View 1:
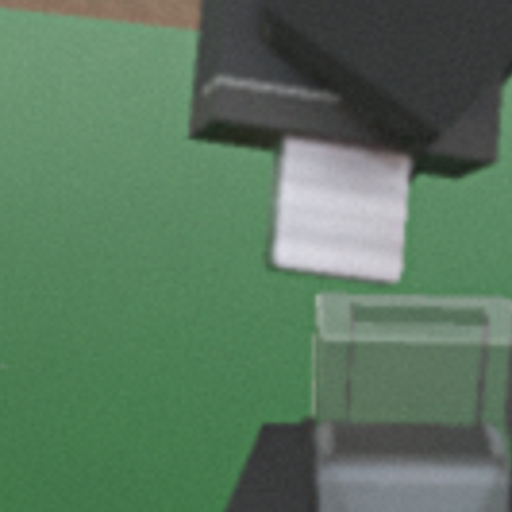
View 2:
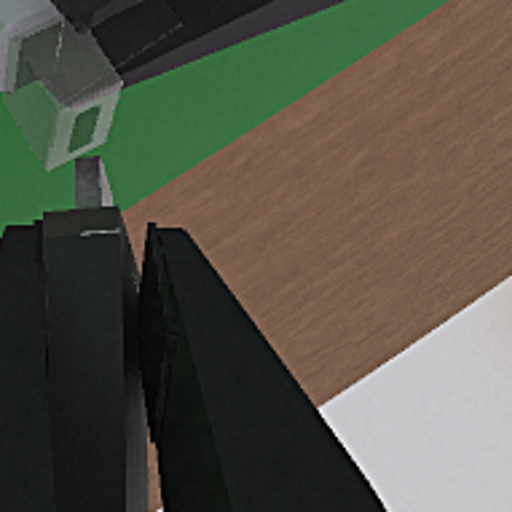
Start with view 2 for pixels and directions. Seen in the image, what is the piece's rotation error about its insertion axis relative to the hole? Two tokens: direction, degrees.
anticlockwise 14.2

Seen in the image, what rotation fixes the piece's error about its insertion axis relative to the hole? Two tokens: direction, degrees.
clockwise 14.2

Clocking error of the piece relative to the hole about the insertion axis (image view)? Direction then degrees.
CCW 14.2 deg

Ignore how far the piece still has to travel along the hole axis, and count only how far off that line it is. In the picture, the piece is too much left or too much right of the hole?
Too much left

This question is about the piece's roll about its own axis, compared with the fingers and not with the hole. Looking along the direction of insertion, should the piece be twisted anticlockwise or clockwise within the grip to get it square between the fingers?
clockwise

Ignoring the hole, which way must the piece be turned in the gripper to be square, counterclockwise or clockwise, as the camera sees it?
It must be turned clockwise in the gripper.

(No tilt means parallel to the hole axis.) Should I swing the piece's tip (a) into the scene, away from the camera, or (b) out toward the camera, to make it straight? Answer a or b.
b

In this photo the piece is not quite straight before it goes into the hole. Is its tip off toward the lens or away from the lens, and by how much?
Away from the lens, 14.3°

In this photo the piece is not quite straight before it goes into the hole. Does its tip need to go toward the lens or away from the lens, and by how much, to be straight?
Toward the lens, 14.3°

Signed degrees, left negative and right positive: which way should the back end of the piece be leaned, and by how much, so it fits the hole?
+26.8°

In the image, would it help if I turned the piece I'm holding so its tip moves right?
No

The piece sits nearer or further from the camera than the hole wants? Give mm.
Further, 7.5 mm.

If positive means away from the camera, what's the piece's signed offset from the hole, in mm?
+7.5 mm
